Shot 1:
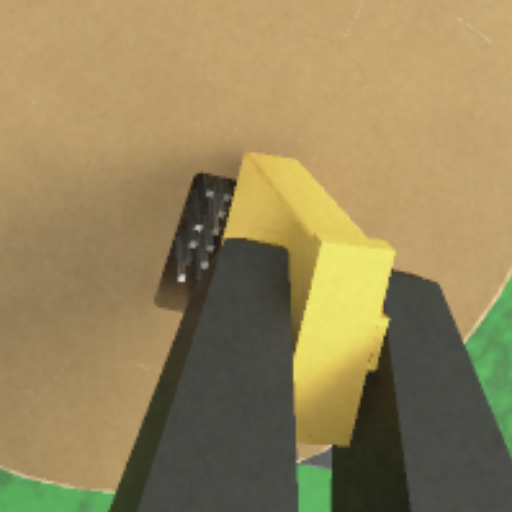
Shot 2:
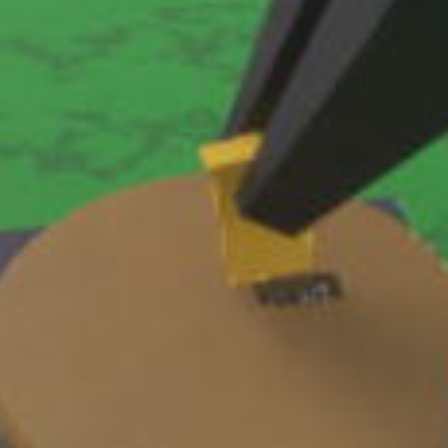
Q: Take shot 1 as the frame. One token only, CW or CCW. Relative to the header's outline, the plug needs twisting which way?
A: CW
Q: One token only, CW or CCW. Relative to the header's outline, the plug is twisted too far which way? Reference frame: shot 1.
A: CCW
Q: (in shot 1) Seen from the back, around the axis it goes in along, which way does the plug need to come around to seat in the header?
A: Clockwise
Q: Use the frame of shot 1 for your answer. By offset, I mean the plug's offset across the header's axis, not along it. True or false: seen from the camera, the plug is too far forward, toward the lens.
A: True
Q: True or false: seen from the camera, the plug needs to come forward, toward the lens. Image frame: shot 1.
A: False
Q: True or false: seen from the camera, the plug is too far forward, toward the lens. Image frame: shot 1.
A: True
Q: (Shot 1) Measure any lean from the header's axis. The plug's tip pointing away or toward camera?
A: away
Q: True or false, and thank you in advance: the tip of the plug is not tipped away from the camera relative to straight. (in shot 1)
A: False
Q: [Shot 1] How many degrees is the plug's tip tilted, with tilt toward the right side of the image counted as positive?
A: -11°
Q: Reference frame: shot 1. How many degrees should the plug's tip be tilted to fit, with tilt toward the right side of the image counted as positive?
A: 11°
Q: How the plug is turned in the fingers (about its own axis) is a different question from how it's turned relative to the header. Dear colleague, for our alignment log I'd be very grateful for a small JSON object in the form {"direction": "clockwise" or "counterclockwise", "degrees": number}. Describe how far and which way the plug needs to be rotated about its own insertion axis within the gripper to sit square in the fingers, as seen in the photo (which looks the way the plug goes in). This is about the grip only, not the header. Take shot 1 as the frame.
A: {"direction": "clockwise", "degrees": 2}
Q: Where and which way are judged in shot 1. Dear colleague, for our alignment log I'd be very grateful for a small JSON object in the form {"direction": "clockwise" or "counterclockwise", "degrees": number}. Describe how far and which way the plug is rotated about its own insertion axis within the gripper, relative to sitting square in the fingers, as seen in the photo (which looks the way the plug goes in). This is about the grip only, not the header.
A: {"direction": "counterclockwise", "degrees": 2}
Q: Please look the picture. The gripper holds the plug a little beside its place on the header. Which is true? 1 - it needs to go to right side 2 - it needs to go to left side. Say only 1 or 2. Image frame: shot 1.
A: 2
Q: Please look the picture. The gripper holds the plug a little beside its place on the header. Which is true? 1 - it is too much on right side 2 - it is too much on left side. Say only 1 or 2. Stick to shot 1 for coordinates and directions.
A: 1
